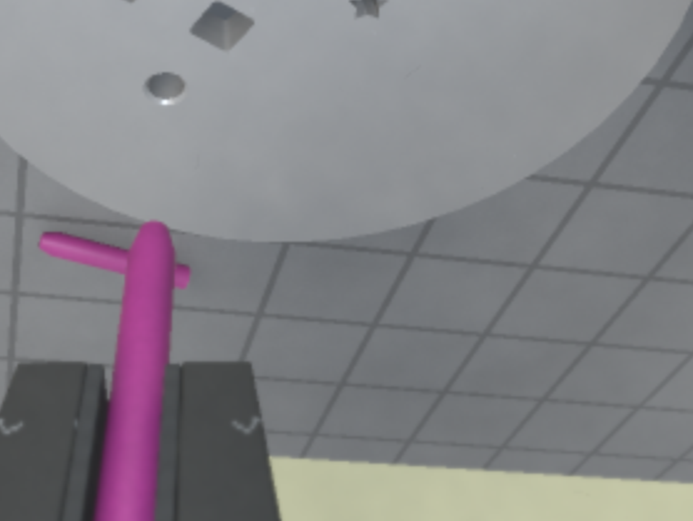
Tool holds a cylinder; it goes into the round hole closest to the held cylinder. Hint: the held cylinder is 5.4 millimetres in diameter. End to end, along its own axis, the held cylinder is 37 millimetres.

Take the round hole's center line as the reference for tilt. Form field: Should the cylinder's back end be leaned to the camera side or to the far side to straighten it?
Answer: The back end should be leaned 4° to the far side.

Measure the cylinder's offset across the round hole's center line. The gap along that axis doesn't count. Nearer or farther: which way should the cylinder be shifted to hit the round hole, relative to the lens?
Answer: Farther

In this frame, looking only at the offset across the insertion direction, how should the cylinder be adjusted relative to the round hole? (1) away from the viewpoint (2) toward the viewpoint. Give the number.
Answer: 1
